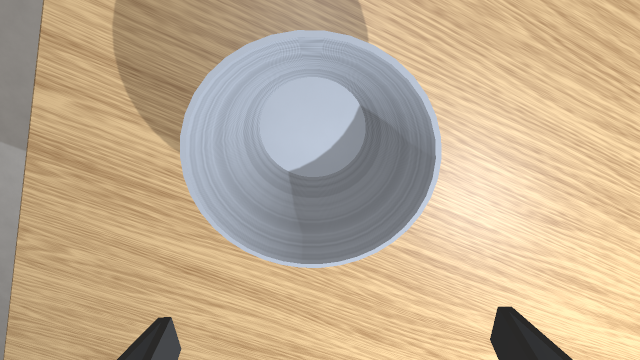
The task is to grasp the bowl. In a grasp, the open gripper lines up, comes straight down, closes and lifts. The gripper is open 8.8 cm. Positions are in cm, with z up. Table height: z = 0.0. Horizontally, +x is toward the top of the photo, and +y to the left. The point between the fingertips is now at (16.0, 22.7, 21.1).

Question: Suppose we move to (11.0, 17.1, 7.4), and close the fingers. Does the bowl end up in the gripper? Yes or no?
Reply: No
